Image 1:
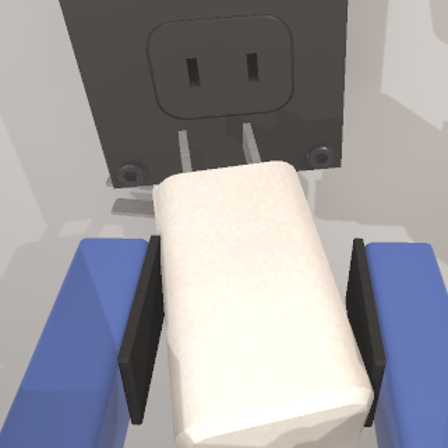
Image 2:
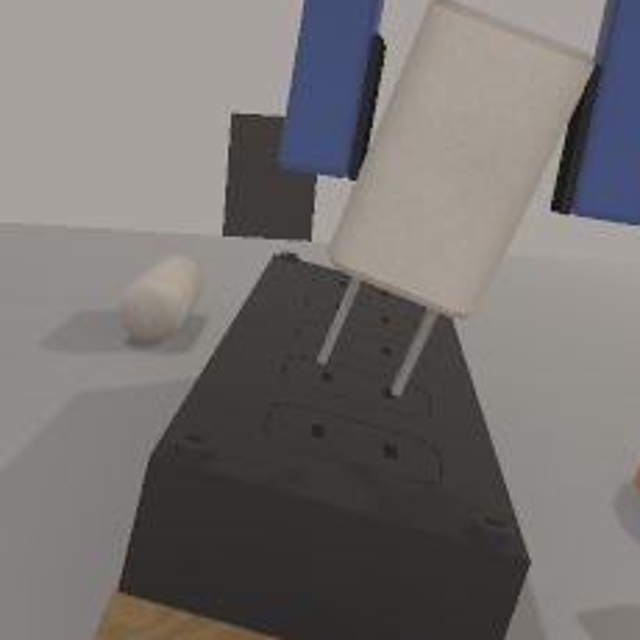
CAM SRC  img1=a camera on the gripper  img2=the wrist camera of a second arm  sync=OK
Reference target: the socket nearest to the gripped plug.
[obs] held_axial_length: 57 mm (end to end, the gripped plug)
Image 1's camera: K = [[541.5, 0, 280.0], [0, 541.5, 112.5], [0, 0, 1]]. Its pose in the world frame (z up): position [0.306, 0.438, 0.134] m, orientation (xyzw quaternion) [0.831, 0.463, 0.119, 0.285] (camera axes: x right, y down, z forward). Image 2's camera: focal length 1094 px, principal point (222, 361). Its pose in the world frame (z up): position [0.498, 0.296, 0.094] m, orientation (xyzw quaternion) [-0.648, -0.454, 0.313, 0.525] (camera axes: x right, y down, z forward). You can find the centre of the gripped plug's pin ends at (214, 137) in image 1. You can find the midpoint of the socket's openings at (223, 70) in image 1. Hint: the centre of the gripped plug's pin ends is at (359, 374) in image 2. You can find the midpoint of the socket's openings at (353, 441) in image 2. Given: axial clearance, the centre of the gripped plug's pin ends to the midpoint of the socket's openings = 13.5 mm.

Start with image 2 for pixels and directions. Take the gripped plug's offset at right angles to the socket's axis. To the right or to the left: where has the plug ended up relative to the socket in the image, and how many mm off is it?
To the left, 2 mm
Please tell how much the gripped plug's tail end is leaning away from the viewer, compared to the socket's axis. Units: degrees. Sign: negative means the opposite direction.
-4.3
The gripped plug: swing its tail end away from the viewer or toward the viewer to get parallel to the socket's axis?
away
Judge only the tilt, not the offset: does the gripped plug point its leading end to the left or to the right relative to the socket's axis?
left
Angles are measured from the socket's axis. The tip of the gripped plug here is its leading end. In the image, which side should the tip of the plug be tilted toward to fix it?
Right
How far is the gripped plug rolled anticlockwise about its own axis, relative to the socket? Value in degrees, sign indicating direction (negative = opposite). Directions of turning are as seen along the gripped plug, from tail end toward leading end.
-3.7
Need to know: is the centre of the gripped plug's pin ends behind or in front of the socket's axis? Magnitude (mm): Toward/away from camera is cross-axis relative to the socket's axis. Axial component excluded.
in front, 8 mm
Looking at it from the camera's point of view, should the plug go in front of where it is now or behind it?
behind
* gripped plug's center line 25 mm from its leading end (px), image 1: (235, 236)
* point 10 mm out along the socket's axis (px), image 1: (223, 96)
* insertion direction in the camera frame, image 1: [-0.10, -0.58, 0.81]
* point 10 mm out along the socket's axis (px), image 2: (369, 386)
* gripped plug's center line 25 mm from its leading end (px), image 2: (422, 232)
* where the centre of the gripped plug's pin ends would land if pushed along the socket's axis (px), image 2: (337, 451)
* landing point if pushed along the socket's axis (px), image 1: (214, 100)
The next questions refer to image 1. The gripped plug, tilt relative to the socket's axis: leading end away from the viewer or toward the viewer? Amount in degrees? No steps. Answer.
toward, 4.1 degrees
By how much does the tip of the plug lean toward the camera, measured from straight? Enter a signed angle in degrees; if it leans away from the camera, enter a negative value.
4.1°
